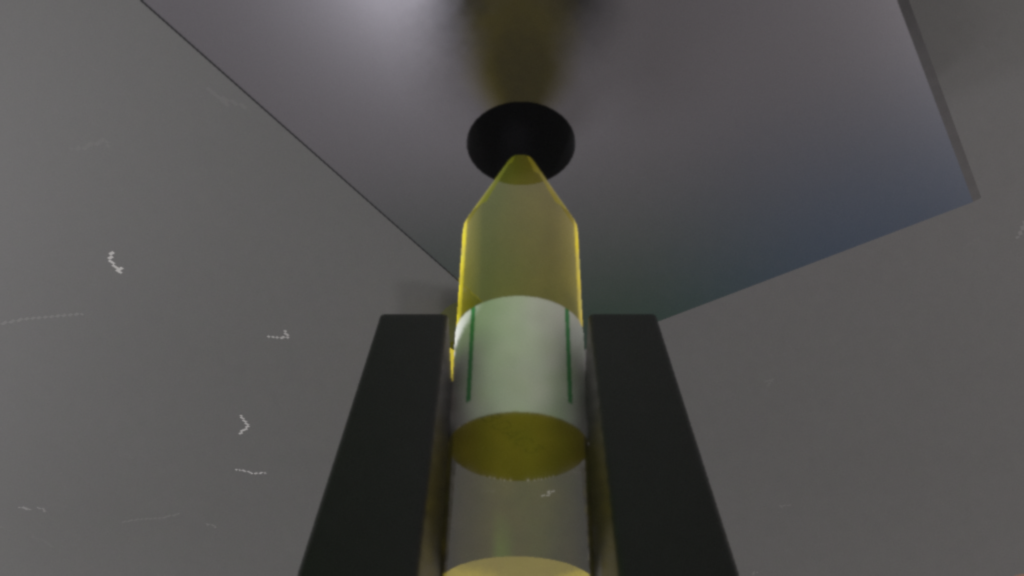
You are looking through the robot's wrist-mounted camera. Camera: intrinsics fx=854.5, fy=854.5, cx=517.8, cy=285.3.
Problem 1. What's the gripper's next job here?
It's lined up and straight, so guide it straight in.

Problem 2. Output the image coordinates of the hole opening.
(521, 145)

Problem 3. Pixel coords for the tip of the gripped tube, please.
(521, 164)

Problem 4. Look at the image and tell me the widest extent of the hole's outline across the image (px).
109

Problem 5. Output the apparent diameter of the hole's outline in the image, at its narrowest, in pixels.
83

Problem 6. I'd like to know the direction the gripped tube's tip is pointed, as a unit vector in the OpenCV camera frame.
[0.01, -0.77, 0.64]

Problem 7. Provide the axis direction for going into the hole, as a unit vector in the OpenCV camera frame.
[0.00, -0.77, 0.64]

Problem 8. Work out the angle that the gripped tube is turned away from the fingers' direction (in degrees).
16.2

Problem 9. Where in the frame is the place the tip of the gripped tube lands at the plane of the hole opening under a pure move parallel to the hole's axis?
(521, 145)

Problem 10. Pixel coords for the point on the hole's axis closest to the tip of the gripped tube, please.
(521, 165)

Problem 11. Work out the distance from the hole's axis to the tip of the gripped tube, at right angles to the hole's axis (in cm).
0.0

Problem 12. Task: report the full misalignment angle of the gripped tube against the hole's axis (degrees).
0.4
